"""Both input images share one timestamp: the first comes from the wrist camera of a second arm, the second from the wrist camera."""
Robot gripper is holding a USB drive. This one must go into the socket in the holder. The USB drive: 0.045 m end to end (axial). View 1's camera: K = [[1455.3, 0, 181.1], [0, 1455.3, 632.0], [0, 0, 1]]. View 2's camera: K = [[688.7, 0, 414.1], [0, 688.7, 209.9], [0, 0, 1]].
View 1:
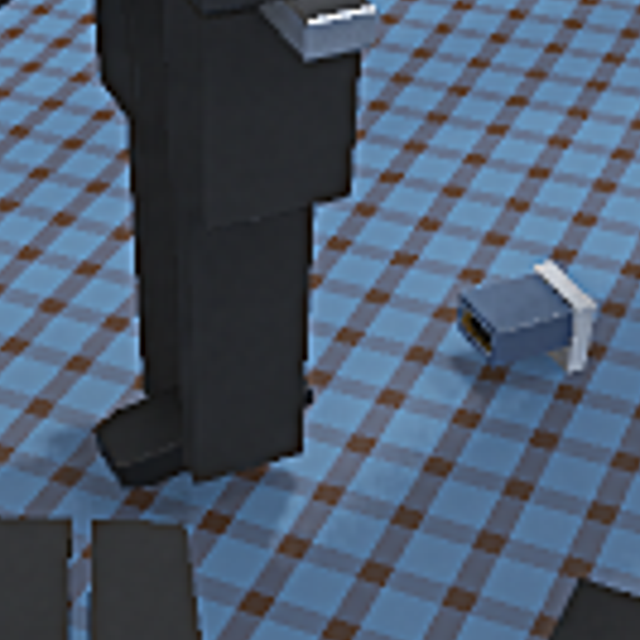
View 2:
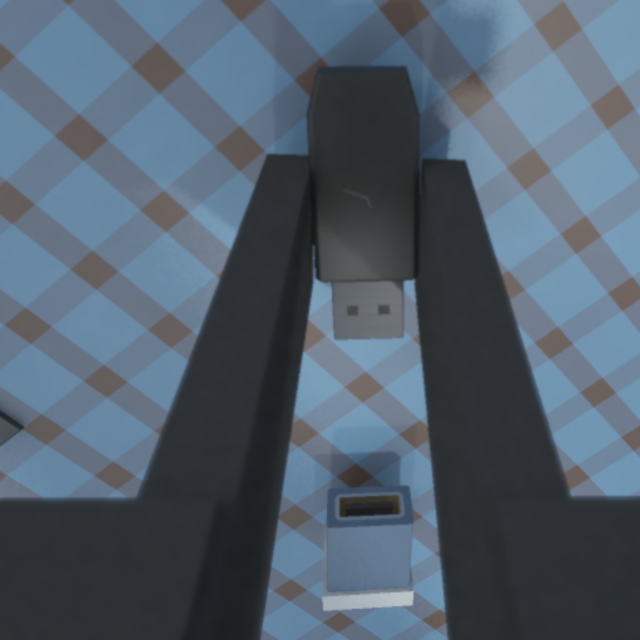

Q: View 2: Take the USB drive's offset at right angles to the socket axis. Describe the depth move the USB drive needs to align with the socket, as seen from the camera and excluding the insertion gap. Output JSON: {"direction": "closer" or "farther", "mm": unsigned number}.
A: {"direction": "farther", "mm": 1.0}
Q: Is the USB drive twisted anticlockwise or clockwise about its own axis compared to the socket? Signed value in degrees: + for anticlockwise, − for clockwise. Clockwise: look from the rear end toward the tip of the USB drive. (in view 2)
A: -3
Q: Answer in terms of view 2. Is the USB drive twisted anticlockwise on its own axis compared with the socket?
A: No
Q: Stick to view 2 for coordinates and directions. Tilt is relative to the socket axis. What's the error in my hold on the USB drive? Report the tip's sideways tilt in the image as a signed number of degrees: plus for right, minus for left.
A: 3°
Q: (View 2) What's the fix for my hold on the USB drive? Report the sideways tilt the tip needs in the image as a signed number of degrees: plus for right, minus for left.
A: -3°
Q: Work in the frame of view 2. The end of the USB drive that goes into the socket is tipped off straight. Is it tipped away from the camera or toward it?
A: toward
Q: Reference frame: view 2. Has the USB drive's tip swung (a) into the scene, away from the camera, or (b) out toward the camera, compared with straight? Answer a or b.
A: b
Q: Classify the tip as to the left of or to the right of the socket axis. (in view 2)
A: Left
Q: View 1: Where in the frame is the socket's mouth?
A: (476, 330)
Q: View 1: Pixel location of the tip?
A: (300, 379)
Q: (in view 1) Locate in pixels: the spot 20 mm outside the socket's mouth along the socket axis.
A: (396, 352)
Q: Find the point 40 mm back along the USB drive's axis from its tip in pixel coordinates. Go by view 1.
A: (131, 448)
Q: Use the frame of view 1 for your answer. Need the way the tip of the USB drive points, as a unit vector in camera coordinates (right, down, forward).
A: [0.90, -0.39, 0.17]
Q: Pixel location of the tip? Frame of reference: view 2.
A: (369, 333)
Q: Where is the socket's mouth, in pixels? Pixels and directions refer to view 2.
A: (369, 506)
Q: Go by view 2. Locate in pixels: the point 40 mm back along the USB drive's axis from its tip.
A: (363, 104)
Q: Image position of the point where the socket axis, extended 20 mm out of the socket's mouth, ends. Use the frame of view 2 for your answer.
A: (372, 431)
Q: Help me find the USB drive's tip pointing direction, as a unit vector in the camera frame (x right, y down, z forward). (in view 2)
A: [0.00, 0.94, 0.34]
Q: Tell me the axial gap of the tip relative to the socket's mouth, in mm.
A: 43.6 mm
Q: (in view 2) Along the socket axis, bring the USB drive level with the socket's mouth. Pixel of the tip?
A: (363, 510)
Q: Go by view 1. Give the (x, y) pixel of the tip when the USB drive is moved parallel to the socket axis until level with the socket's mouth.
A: (479, 329)
